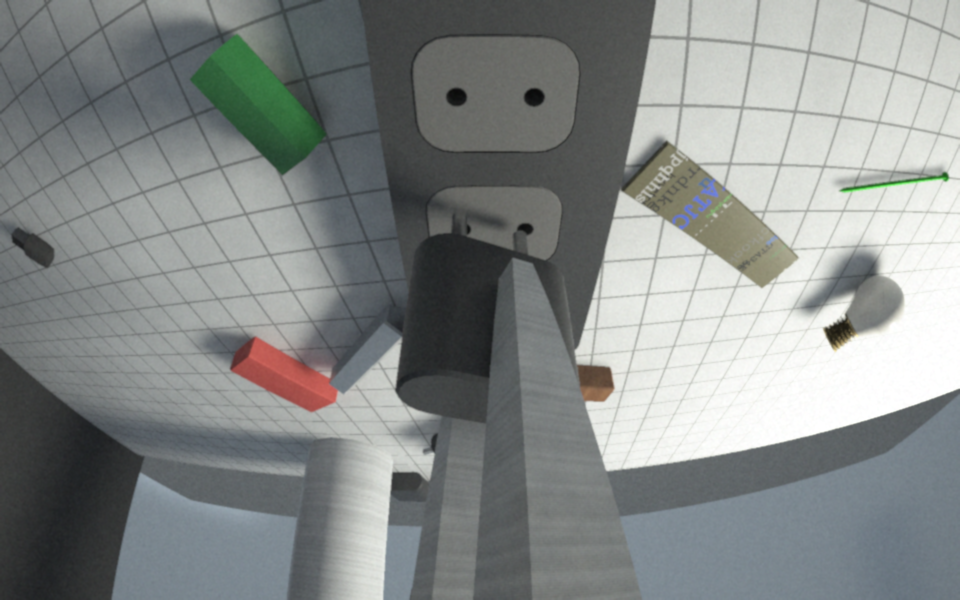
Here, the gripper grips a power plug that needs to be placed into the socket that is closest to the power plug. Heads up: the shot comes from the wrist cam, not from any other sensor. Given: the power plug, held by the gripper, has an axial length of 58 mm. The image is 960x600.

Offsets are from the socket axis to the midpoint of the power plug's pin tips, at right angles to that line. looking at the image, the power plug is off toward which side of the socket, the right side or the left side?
the left side
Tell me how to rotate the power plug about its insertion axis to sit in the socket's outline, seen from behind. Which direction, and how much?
Counterclockwise, 22 degrees
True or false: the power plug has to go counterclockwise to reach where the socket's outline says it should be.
True.
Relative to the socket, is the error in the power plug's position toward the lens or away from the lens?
Toward the lens
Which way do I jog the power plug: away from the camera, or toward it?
away
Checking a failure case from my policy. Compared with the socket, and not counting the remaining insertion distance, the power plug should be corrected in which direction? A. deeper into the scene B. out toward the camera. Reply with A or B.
A
